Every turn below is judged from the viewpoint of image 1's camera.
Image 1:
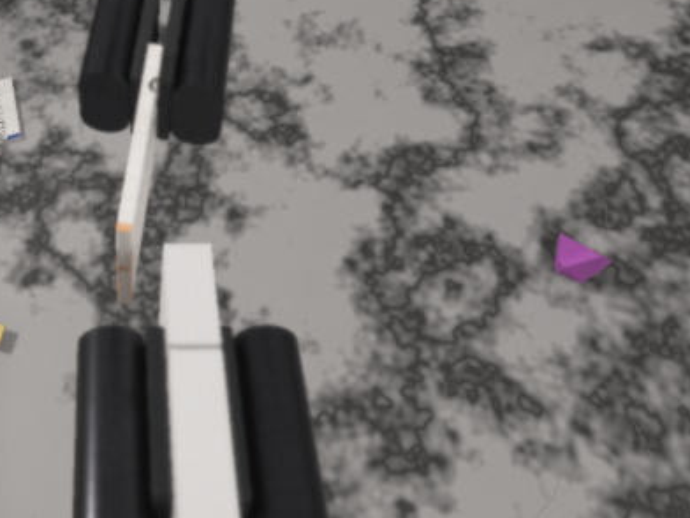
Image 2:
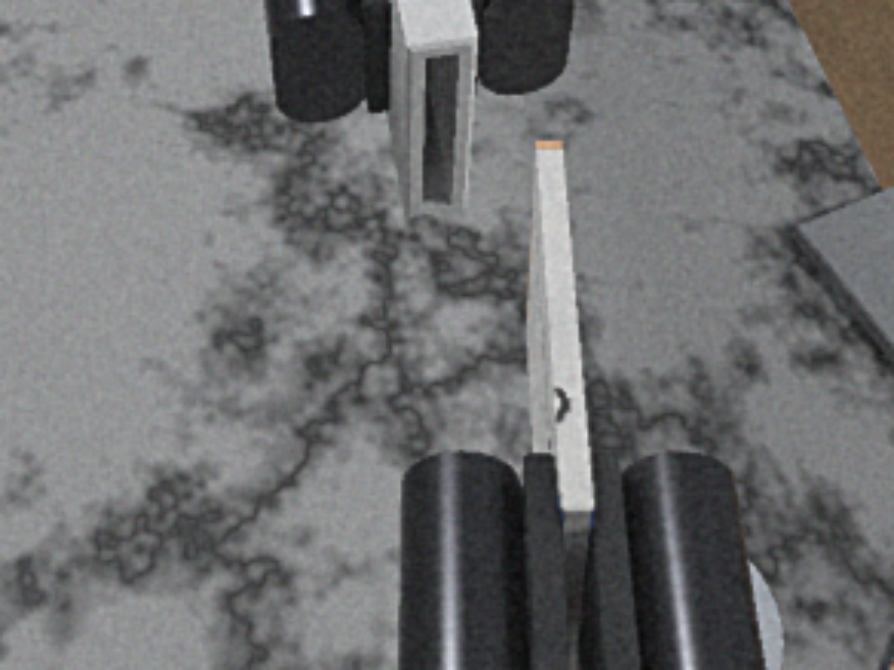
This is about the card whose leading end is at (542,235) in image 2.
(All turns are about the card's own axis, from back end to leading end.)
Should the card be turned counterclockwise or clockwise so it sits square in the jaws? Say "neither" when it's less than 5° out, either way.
neither

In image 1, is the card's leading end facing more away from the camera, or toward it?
Toward
